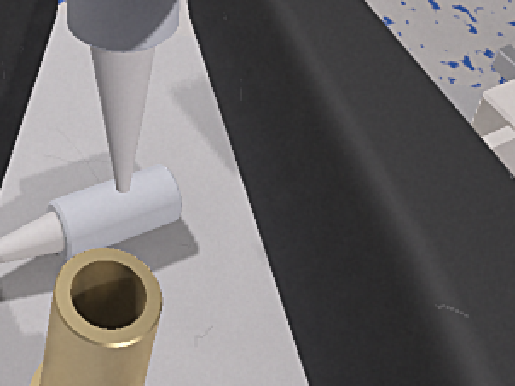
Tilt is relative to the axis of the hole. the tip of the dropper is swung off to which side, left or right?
right

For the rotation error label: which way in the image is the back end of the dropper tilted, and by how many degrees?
Left, 8°

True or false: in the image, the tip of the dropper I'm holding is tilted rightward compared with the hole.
True

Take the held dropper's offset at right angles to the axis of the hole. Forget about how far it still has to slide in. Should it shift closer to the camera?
No

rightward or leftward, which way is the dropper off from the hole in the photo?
leftward

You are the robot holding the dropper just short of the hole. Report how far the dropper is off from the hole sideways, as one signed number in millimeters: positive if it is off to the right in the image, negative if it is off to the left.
-0.9 mm

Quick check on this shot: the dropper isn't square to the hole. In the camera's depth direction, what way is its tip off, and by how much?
Toward the camera, 5°
